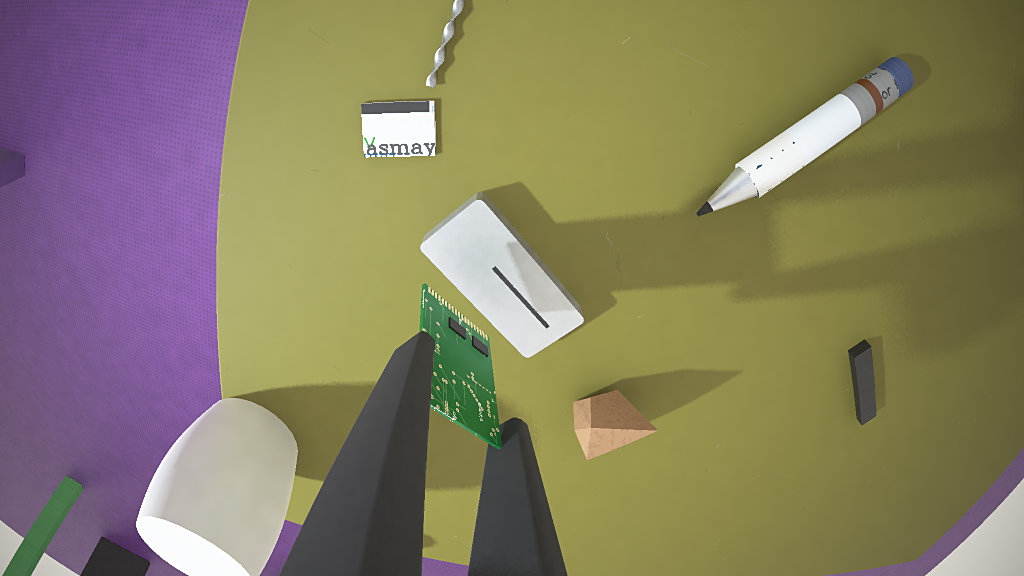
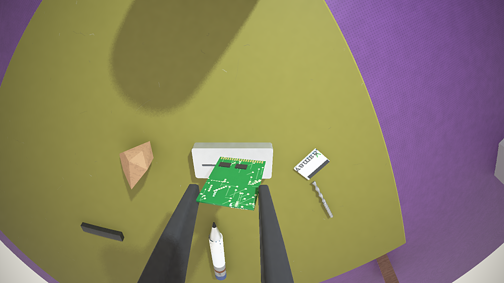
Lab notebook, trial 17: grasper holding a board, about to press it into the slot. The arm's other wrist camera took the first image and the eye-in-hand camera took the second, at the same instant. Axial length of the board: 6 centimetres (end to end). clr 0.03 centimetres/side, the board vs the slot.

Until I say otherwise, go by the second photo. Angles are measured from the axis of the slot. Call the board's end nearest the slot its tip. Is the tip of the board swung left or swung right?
It's swung right.
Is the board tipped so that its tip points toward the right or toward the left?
Its tip points toward the right.
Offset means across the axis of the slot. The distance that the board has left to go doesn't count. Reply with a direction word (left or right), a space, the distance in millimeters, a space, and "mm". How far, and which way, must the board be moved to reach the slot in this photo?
left 18 mm
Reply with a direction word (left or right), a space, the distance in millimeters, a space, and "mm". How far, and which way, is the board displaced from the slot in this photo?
right 18 mm
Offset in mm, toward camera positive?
22 mm
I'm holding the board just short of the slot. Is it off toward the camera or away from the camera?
It's off toward the camera.
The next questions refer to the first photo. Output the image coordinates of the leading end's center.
(457, 311)
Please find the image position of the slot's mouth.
(521, 298)
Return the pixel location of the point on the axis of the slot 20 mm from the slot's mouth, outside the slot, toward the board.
(523, 321)
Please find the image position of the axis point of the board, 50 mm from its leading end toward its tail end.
(461, 403)
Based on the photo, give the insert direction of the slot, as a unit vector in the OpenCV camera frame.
[0.00, -0.48, 0.88]
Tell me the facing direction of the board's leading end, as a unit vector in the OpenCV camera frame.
[-0.11, -0.60, 0.79]
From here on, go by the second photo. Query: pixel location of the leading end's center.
(242, 159)
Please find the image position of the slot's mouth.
(222, 165)
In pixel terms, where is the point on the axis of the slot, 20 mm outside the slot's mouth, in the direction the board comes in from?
(220, 177)
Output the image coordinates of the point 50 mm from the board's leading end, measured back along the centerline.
(227, 196)
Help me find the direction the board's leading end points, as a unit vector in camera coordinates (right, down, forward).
[0.19, -0.46, 0.87]
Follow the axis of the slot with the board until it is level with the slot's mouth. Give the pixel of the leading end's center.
(243, 148)
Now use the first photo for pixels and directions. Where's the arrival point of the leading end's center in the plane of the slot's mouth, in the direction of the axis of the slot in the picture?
(460, 290)
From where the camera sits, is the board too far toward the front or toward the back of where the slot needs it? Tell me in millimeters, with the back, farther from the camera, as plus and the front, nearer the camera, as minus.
-2 mm
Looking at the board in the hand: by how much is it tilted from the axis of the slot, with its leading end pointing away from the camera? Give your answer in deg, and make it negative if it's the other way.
-8
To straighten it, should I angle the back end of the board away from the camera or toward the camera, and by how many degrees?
Toward the camera, 8 degrees
